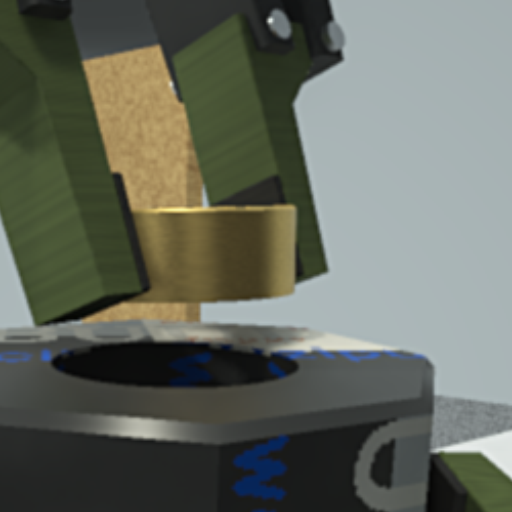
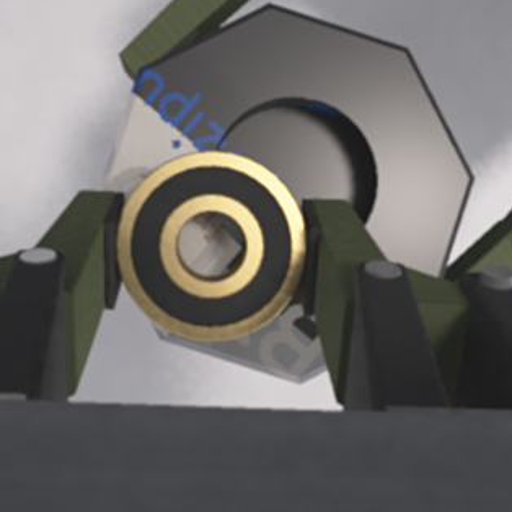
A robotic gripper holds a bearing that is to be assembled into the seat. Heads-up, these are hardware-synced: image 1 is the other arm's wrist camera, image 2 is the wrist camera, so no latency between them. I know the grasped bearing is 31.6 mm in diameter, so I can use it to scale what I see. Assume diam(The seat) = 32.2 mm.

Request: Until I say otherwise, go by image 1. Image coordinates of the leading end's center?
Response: [187, 292]
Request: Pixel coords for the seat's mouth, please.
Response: [174, 361]
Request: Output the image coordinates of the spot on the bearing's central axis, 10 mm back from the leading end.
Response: [186, 223]
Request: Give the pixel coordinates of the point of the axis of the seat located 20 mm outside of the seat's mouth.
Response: [177, 203]
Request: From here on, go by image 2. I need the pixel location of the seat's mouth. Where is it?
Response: [294, 180]
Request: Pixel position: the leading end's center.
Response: [211, 242]
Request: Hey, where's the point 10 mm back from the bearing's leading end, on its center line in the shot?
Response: [211, 245]
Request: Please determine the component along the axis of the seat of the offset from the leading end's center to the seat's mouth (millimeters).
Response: 6.6 mm
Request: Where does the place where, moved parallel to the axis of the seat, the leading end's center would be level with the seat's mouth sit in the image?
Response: [211, 242]
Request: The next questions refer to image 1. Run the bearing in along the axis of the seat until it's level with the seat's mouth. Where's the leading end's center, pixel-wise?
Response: [186, 337]
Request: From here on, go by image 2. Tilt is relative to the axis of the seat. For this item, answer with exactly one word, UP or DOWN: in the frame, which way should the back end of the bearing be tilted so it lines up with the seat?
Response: UP
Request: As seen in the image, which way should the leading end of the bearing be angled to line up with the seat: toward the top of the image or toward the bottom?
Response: bottom
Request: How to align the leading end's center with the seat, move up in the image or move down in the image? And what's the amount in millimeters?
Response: up, 11.8 mm
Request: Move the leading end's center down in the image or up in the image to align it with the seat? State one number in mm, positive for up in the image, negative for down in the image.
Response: 11.8
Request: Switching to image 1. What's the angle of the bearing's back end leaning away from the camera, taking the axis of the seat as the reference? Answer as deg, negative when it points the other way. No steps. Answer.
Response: 2
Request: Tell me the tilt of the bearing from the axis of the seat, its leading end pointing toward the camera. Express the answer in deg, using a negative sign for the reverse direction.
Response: 2
